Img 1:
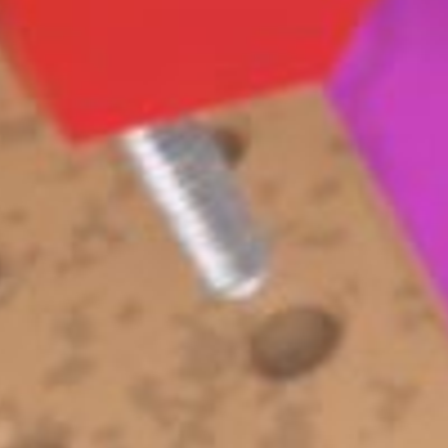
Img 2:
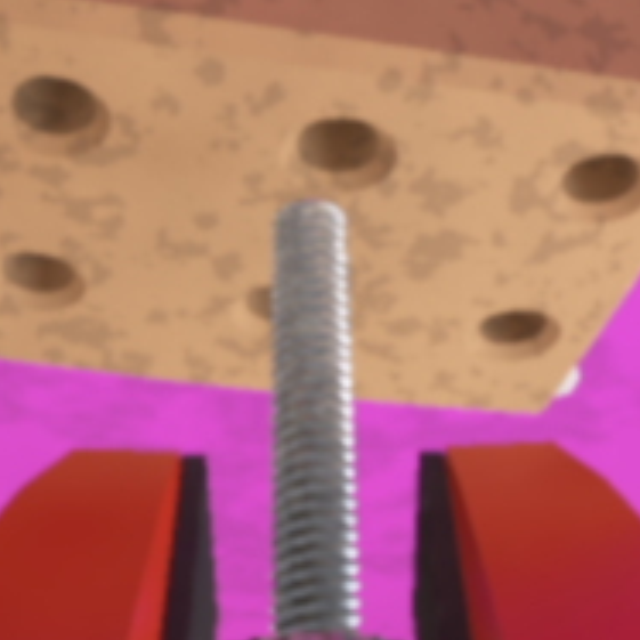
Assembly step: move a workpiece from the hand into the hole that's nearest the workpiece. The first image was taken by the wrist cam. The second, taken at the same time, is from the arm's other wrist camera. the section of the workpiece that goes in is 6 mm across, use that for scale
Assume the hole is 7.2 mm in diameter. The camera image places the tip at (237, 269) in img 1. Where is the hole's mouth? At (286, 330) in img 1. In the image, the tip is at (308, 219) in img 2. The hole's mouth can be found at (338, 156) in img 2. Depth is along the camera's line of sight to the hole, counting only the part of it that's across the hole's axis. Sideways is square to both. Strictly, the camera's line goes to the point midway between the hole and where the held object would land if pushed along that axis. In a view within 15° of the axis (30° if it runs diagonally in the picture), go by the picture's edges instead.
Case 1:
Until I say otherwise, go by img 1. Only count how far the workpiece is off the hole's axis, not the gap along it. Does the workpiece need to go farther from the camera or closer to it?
Closer to the camera, by 2 mm.
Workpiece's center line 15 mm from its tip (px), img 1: (163, 136)
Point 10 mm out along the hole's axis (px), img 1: (243, 249)
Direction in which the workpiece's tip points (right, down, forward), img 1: [0.36, 0.46, 0.81]
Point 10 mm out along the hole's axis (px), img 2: (342, 253)
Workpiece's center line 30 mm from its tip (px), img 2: (314, 566)
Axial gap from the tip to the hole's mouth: 6 mm
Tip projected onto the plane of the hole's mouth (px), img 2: (307, 162)
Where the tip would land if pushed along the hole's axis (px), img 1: (263, 316)
